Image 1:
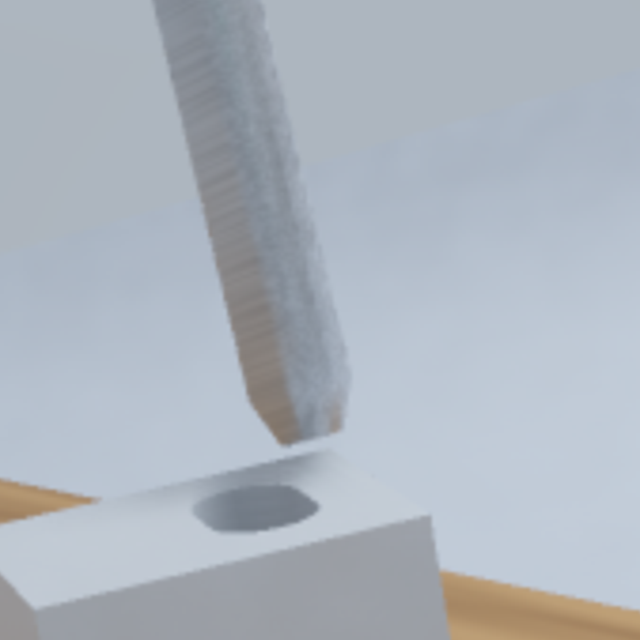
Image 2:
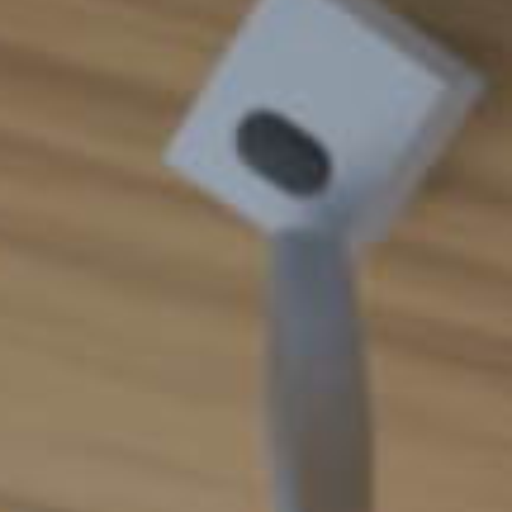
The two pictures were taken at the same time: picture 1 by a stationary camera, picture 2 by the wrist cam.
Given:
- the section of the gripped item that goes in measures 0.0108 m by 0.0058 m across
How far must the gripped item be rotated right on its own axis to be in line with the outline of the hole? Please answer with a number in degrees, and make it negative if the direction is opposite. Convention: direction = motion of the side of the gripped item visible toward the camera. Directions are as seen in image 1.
-15
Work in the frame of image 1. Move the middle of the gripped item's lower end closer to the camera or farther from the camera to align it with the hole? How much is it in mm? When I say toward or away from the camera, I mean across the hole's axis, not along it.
closer, 10.9 mm
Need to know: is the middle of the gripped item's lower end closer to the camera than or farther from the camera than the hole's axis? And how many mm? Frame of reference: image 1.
farther, 10.9 mm
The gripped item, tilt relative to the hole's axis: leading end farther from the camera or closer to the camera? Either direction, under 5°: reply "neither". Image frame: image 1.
closer
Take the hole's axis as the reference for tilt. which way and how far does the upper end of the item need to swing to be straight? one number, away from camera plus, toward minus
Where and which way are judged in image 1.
-16°
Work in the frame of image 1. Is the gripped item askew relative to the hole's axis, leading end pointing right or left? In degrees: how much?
right, 4°
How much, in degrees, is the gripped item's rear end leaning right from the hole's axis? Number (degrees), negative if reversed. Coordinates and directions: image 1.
-4
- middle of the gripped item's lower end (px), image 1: [312, 439]
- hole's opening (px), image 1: [254, 508]
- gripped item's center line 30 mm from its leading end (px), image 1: [221, 64]
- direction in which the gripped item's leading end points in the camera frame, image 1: [0.23, 0.97, -0.03]
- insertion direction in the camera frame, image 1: [0.15, 0.96, 0.24]
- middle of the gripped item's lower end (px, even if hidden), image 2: [310, 246]
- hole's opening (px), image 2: [283, 154]
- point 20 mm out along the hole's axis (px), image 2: [239, 163]
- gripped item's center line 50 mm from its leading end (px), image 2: [317, 377]
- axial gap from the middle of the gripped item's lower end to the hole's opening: 1.8 mm
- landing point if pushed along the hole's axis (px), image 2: [313, 244]
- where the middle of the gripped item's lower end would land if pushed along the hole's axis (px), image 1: [316, 461]
